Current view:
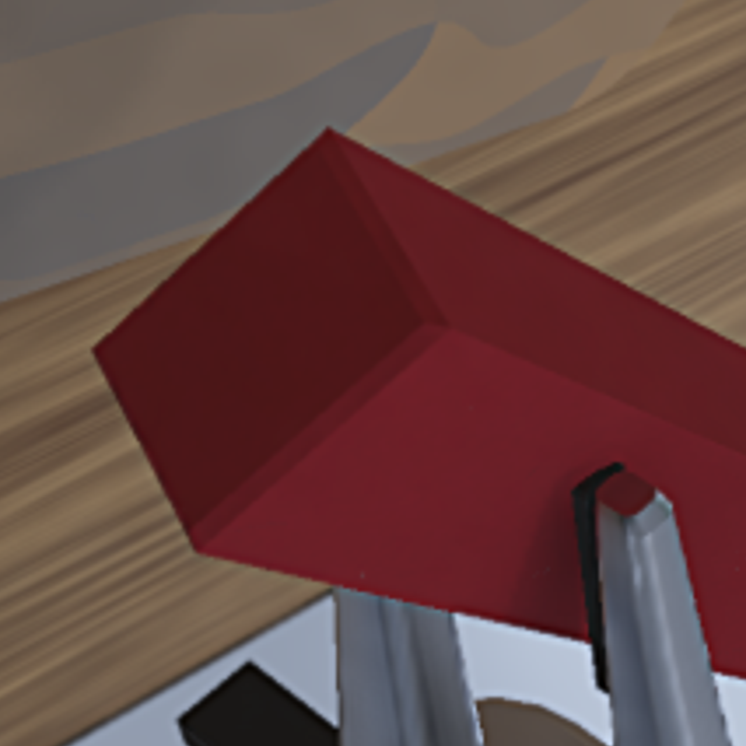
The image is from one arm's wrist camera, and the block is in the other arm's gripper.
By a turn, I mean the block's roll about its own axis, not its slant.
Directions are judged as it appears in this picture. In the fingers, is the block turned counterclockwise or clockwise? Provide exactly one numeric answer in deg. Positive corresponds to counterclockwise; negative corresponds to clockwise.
-23

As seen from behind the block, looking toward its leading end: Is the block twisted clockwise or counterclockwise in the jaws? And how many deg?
23° counterclockwise
